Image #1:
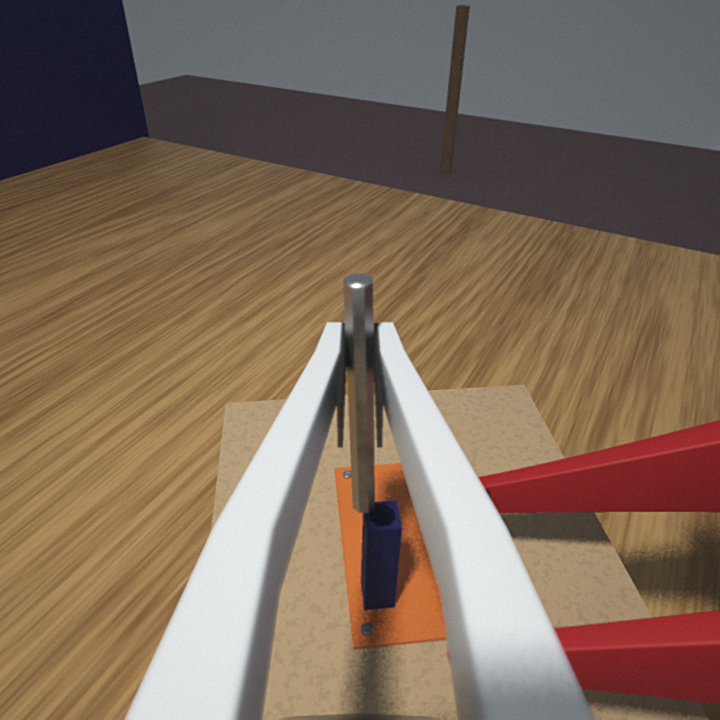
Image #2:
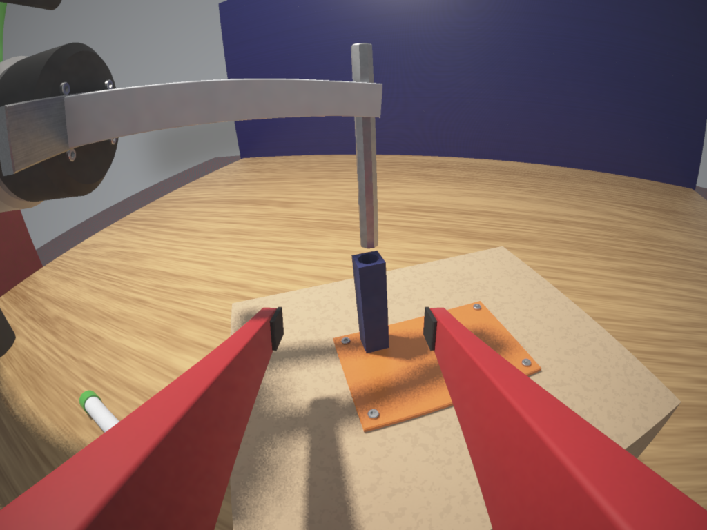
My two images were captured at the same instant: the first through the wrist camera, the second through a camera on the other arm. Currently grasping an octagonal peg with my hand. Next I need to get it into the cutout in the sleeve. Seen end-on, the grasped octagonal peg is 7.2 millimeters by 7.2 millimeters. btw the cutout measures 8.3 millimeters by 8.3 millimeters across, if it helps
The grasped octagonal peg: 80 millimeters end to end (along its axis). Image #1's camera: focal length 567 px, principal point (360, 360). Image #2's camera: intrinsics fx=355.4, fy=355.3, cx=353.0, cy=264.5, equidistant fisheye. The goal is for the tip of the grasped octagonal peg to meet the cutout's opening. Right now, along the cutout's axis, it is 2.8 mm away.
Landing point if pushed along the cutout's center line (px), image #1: (363, 510)
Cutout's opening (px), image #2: (368, 258)
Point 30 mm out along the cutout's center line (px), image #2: (362, 187)
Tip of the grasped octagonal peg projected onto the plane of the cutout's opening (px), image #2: (369, 251)
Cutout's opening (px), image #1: (382, 515)
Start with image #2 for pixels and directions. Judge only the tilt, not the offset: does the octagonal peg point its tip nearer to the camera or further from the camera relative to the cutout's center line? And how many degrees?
2° nearer
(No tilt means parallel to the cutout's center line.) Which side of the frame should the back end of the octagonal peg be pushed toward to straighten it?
Left
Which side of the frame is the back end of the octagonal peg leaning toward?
Right
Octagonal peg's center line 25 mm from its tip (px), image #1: (362, 447)
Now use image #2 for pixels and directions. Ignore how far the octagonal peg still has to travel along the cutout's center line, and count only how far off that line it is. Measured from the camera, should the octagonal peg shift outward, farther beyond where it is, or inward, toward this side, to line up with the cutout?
Inward
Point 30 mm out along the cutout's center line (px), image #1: (386, 449)
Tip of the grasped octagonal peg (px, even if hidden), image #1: (363, 505)
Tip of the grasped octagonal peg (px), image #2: (369, 245)
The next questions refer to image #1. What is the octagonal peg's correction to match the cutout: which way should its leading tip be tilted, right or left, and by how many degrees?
Left, 2 degrees
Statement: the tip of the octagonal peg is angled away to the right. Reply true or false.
true
